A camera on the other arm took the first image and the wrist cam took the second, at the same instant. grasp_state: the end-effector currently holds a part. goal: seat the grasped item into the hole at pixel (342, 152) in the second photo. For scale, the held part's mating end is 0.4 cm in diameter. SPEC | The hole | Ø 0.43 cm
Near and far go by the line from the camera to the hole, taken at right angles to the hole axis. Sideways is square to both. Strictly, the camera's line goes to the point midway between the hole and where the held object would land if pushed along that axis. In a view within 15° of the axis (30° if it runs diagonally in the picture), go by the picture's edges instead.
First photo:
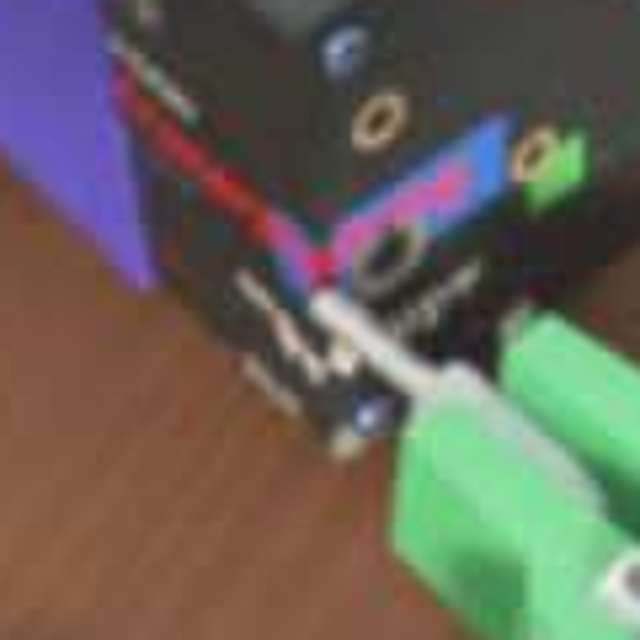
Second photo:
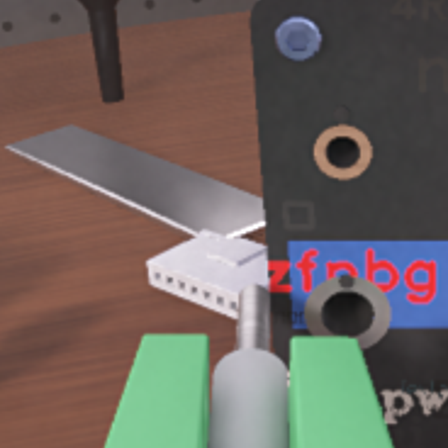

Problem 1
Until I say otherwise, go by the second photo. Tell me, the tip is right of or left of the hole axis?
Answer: Left

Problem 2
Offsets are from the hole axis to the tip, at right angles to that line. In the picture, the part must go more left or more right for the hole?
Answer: More right
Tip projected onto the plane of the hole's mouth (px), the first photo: (305, 284)
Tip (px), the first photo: (320, 299)
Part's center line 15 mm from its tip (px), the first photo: (417, 380)

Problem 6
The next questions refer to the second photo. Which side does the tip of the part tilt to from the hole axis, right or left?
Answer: Left

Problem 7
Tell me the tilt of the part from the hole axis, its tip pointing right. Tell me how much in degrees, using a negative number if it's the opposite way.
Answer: -5
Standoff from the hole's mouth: 2.7 mm

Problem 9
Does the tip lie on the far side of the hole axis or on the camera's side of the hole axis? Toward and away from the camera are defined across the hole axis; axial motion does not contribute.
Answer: Far side

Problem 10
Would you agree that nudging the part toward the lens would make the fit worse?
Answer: No
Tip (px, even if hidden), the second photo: (254, 294)
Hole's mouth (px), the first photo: (378, 120)

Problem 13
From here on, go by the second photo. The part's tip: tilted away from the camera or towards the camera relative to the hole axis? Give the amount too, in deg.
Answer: Towards, 3 degrees

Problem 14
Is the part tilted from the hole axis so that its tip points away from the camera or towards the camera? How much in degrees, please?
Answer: Towards, 3 degrees
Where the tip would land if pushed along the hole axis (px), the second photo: (256, 285)
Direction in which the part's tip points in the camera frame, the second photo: [0.03, -0.63, 0.78]
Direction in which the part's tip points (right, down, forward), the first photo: [-0.72, -0.53, 0.45]
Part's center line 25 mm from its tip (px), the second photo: (249, 418)
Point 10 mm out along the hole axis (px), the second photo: (341, 182)

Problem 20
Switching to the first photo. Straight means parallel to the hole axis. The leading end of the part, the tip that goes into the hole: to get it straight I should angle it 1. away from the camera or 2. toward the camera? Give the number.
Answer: 1

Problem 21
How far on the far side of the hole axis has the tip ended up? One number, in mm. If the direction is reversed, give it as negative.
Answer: 10.7
